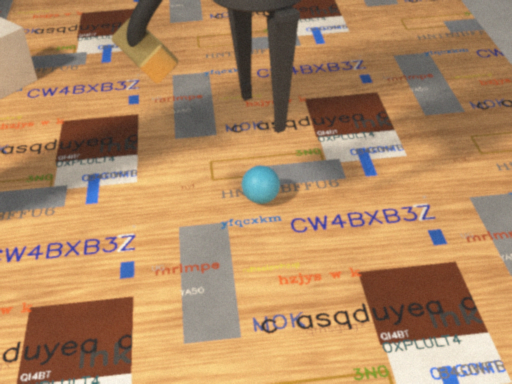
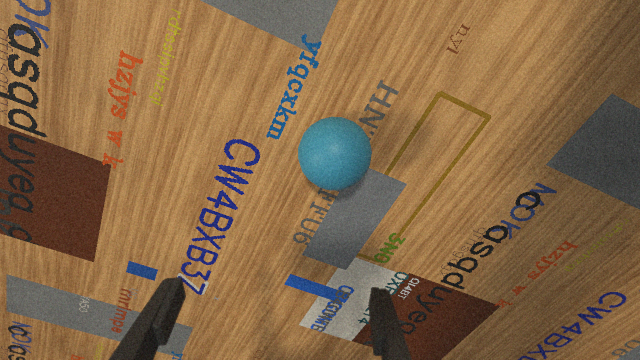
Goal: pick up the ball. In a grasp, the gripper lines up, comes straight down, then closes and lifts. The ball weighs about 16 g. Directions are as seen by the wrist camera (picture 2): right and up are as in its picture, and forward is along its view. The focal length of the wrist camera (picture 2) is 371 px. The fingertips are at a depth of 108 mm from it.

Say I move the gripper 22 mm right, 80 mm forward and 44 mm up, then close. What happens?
It's held firmly, and lifts cleanly.

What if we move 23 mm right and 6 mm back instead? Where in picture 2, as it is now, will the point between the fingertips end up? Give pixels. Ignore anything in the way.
[356, 296]

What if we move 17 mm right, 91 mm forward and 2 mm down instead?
[327, 243]
